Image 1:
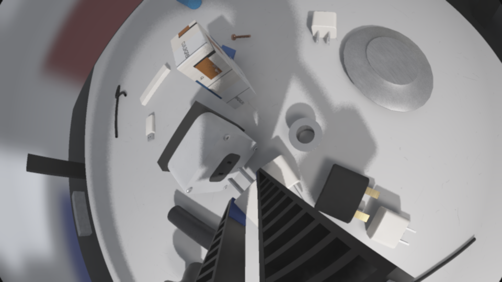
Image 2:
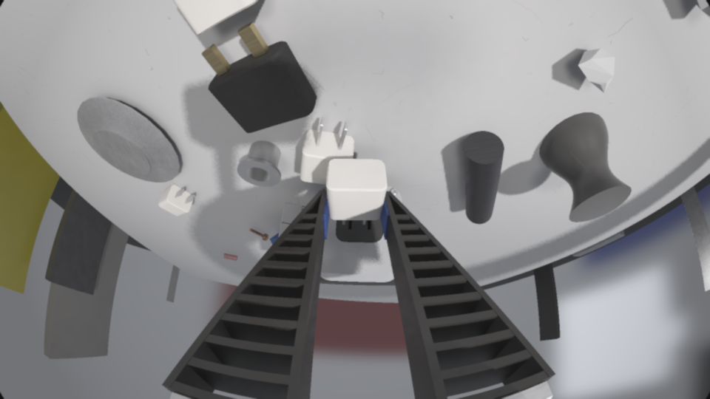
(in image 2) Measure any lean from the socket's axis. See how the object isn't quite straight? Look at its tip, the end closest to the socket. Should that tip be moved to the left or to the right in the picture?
Right
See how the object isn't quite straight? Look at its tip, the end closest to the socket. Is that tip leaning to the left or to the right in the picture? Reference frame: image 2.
Left
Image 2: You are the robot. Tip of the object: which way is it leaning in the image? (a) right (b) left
b
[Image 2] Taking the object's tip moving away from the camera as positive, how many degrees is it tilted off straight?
-6°
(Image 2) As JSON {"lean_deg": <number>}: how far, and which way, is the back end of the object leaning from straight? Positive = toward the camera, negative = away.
{"lean_deg": -6}
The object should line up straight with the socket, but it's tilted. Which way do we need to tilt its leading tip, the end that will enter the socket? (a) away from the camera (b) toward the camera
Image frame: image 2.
a
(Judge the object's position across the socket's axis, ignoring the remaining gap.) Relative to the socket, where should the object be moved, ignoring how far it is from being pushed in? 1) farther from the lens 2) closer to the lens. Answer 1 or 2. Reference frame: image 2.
1
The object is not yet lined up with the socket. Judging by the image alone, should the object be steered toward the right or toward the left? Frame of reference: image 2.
Toward the right
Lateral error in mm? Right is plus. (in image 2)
-3.5 mm
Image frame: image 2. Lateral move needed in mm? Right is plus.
3.5 mm
